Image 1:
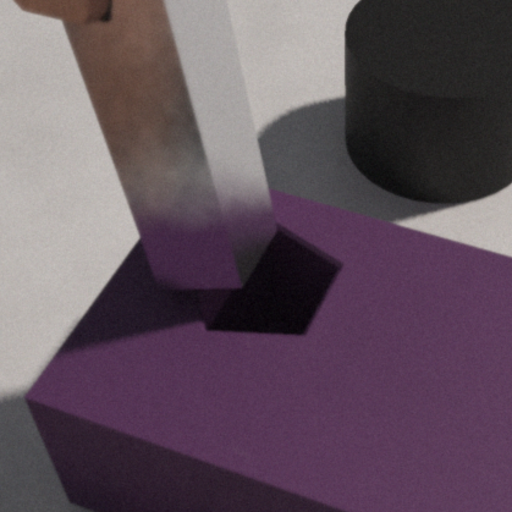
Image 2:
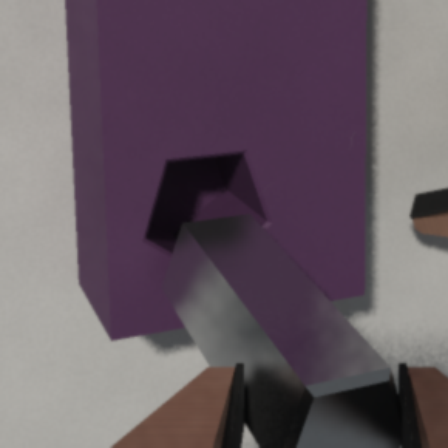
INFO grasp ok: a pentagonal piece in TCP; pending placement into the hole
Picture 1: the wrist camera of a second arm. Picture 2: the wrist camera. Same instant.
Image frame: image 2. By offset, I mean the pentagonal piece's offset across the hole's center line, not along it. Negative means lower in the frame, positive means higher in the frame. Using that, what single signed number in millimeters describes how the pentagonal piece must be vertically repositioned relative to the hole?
+8.1 mm

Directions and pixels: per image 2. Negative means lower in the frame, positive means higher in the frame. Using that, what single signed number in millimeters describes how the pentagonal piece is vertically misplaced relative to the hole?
-8.1 mm

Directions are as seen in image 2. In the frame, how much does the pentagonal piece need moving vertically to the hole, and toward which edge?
8.1 mm, toward the top edge

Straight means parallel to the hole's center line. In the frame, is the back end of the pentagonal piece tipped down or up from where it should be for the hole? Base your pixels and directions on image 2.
down

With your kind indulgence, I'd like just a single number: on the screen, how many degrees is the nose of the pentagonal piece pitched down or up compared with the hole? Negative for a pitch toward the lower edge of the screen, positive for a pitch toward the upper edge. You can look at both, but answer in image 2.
+6°

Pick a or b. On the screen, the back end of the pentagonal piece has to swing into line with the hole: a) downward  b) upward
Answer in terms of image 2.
b
